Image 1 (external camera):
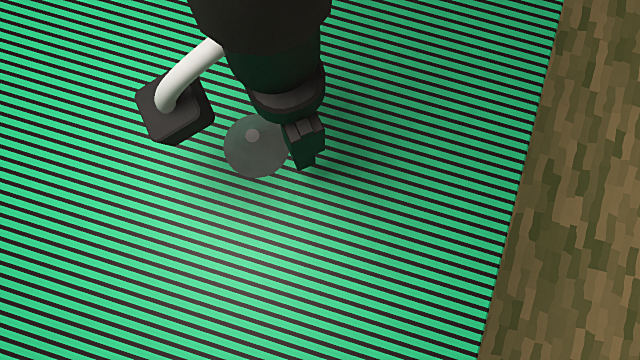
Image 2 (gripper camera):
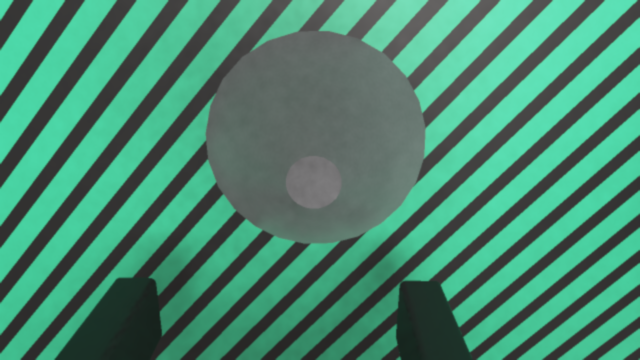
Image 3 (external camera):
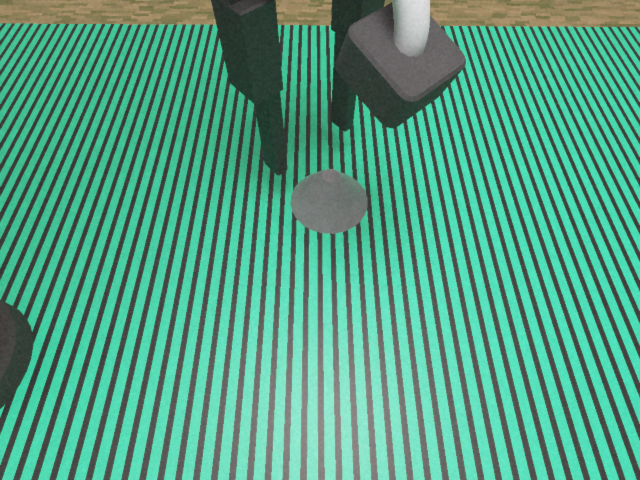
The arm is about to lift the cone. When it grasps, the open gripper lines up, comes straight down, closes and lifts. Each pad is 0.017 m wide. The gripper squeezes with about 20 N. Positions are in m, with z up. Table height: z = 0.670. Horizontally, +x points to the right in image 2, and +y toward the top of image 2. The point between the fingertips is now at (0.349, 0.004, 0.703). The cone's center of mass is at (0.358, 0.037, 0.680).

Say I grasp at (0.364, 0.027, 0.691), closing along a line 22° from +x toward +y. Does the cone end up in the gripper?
No.
